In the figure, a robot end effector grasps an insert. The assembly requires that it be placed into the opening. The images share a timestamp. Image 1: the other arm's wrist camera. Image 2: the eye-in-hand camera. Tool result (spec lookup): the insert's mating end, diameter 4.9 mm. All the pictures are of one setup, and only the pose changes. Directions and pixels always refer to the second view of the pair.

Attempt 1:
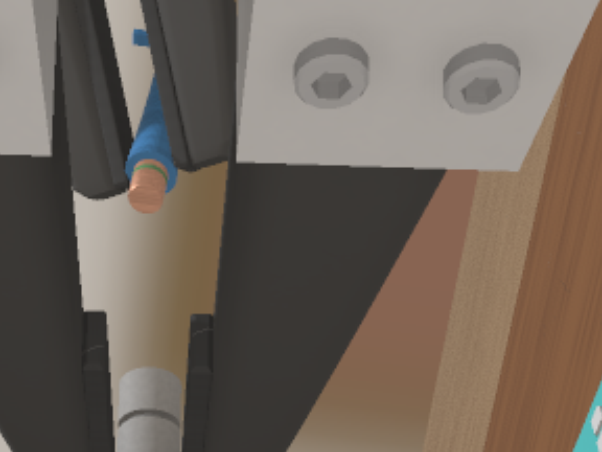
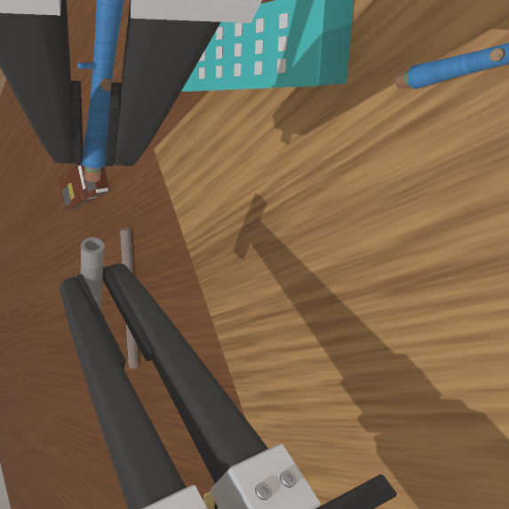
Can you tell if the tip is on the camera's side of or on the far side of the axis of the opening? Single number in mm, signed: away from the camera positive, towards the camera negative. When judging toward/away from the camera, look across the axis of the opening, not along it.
-1.0
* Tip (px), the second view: (91, 178)
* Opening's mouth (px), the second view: (92, 245)
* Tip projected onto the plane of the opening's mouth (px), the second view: (89, 247)
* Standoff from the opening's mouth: 28.9 mm

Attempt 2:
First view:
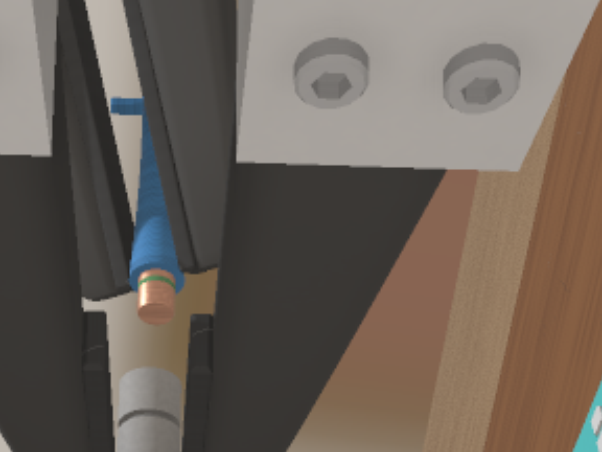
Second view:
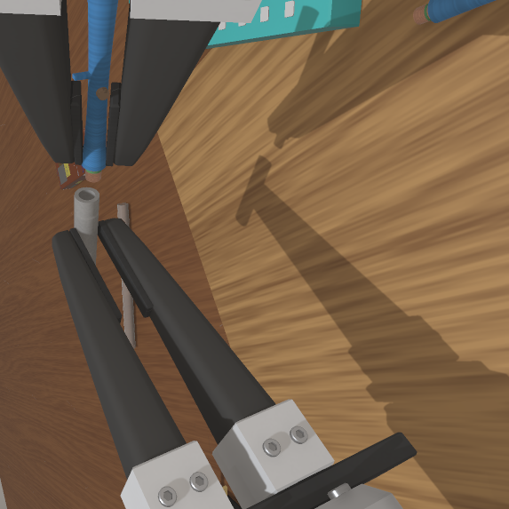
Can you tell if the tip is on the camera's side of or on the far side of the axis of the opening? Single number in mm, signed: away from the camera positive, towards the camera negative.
-2.6
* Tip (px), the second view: (93, 177)
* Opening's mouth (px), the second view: (87, 194)
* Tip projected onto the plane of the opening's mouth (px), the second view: (92, 200)
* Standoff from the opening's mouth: 8.7 mm
